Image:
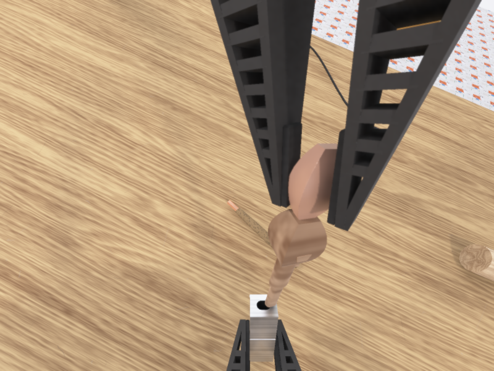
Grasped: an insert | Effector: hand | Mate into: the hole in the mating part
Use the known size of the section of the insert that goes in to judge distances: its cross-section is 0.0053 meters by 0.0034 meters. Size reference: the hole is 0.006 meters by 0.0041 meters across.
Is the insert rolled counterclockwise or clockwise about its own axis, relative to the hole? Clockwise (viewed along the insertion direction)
counterclockwise
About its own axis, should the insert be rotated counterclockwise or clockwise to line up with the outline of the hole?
clockwise
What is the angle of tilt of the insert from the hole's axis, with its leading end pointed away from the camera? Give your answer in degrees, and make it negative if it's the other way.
+5
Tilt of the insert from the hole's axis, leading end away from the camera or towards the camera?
away
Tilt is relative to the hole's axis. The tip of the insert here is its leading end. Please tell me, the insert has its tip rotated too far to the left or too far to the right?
Too far to the left.
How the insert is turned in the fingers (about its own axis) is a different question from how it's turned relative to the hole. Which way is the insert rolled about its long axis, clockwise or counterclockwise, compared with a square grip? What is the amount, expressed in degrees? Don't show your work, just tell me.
clockwise, 31°
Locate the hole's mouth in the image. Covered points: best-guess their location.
(263,305)
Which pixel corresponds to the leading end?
(270,302)
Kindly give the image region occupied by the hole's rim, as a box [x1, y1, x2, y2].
[256, 300, 270, 309]
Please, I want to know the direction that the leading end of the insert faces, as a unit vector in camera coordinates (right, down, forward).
[-0.12, 0.82, 0.56]
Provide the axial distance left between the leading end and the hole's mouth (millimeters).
1.8 mm
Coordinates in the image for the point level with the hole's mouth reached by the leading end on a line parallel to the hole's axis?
(270,305)
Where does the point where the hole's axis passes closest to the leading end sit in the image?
(263,302)
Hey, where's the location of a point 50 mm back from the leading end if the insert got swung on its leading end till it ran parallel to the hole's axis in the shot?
(279,205)
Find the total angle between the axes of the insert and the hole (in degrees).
10°
